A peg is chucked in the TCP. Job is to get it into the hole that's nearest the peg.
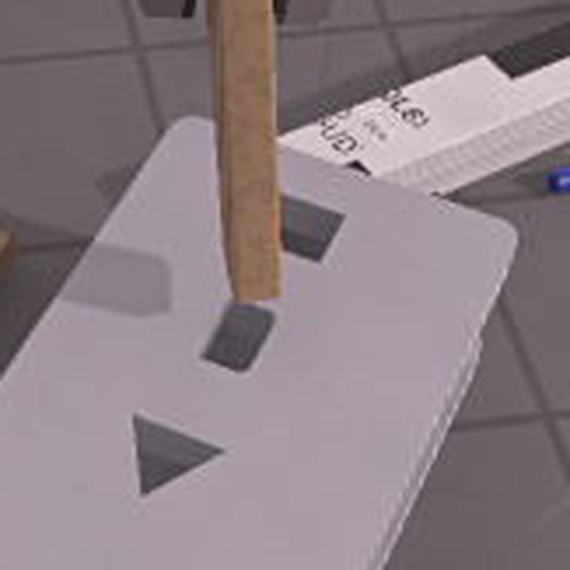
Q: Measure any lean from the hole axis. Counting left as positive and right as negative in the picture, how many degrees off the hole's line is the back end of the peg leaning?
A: 8.3°
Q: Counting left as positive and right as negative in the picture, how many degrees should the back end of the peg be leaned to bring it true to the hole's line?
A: -8.3°
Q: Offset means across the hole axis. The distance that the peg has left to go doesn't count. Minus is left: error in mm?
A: 1.2 mm
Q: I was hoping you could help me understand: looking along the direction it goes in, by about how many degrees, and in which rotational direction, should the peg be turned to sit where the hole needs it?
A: 31.5° clockwise
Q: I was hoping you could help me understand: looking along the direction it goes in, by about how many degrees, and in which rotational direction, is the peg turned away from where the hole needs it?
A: 31.5° counterclockwise
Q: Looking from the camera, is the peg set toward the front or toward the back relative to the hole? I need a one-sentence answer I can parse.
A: It is set toward the back.
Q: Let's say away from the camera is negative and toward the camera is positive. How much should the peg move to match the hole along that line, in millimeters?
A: +5.7 mm
